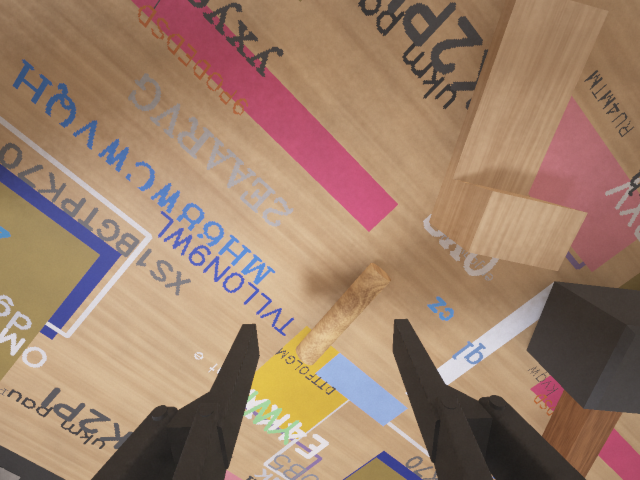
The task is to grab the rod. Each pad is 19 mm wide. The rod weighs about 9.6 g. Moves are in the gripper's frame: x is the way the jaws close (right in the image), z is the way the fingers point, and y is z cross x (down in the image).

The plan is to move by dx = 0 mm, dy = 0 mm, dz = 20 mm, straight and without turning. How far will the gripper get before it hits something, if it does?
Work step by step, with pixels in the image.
Path of the gripper's tip: [325, 338] to [324, 315]
Height above the table: 54 mm to 34 mm
Nothing is in the way.
Answer: All the way

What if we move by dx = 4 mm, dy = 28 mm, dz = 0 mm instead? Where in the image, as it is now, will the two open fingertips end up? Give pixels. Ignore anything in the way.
[271, 385] and [399, 381]

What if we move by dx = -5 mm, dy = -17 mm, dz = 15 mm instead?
[251, 293] and [378, 289]

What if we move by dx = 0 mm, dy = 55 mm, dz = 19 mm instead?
[273, 396] and [381, 392]
